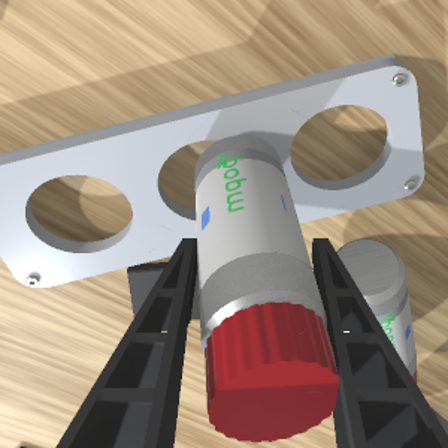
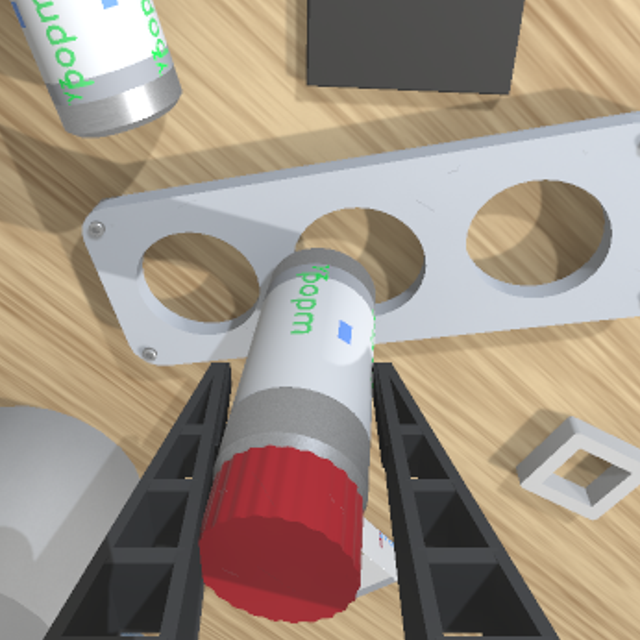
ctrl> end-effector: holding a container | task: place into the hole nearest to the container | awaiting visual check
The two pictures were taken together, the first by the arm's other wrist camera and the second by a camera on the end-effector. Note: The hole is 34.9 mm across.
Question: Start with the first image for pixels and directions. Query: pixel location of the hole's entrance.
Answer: [210, 182]
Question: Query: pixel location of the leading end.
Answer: [237, 167]
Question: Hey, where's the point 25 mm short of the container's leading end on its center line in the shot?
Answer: [247, 224]
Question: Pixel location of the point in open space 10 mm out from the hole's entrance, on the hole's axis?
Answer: [210, 204]
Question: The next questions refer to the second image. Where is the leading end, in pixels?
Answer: [322, 288]
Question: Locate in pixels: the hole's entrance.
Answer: [358, 264]
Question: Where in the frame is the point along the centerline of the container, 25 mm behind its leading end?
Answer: [311, 356]
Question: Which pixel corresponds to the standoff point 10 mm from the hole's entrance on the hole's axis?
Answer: [358, 289]
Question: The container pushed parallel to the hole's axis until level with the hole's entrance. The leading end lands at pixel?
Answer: [323, 284]
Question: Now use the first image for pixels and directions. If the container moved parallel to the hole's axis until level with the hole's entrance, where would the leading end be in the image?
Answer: [237, 164]
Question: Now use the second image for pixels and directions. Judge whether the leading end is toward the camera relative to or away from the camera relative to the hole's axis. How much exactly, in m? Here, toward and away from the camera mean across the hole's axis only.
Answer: 0.0073 m away
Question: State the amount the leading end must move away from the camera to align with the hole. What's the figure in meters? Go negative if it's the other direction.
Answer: -0.0073
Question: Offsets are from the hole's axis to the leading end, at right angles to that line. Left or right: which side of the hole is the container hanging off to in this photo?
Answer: left
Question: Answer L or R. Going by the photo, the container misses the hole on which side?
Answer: L
